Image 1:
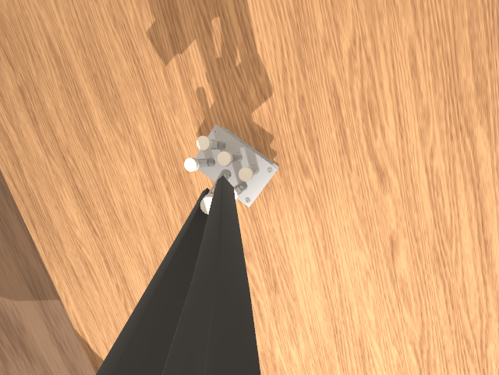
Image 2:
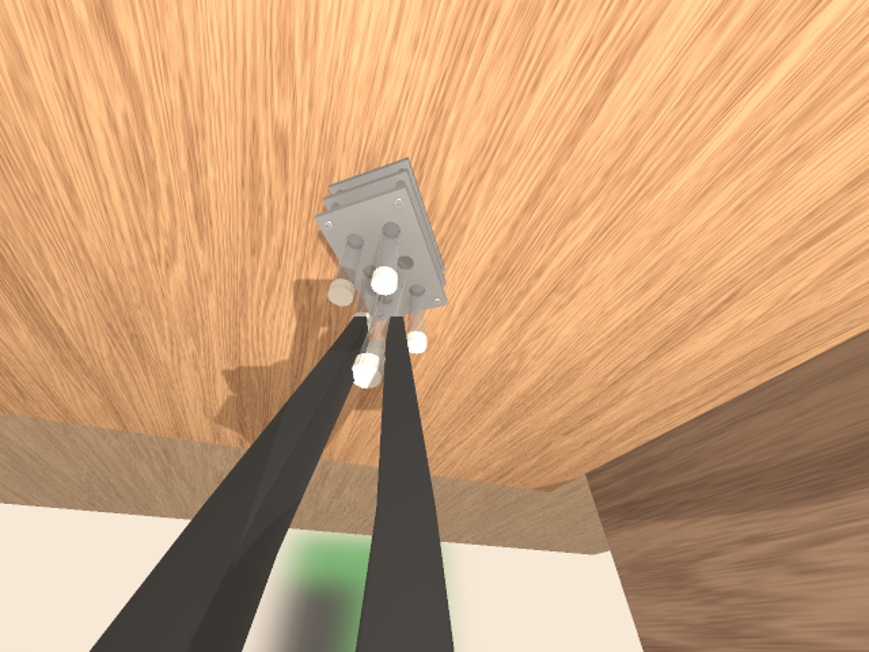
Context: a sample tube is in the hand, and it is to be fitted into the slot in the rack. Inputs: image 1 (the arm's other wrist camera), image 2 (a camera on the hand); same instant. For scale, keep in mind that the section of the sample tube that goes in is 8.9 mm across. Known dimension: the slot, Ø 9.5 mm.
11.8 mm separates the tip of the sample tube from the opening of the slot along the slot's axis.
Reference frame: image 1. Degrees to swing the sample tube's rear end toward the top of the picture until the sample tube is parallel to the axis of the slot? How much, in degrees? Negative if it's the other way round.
10
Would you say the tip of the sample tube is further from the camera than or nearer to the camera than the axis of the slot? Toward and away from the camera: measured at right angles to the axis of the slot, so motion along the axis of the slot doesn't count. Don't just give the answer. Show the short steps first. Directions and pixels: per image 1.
Image 1: tip at [225, 173], slot at [226, 174]
Image 2: tip at [398, 276], slot at [405, 262]
Let g be the gap along the axis, d the offset away from image 1's camera, and s the offset downward in image 1
s ≈ -1.2 mm
In image 1 it looks 1.0 mm out along the axis: 0.31 g + 0.95 d + 0.01 s = 1.0
In image 2 it looks 7.1 mm out along the axis: 0.57 g + 0.18 d - 0.8 s = 7.1
Solving: g = 11.6 mm, d = -2.7 mm
Answer: nearer
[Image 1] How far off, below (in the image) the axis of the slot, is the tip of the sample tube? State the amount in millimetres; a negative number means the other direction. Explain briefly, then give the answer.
Tip at [225, 173], slot at [226, 174]
Gap along the axis ≈ 11.8 mm
Pushed straight in, it lands at [229, 172]
Its miss has a component of 1.1 px toward the top of the picture
Scale that way ≈ 0.97 px/mm
Offset = 1.1 / 0.97 = 1.1 mm
Answer: -1.1
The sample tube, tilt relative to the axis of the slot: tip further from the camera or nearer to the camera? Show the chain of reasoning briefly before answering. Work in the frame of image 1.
Tip at [225, 173]
50 mm back along its center line: [218, 189]
If it were straight, that would be at [204, 180]
The difference has a component of 8.9 px nearer to the camera
At about 1.28 px/mm, that's 8.9 / 1.28 = 7.0 mm
Its rear end leans asin(7.0 / 50) = 8° that way, so its tip points further from the camera
Answer: further
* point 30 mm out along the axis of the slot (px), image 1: [216, 177]
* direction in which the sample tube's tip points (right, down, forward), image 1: [0.02, -0.33, 0.94]
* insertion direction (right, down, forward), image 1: [0.21, -0.20, 0.96]
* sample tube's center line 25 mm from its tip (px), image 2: [391, 297]
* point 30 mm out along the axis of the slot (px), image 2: [402, 297]
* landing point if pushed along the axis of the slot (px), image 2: [399, 263]
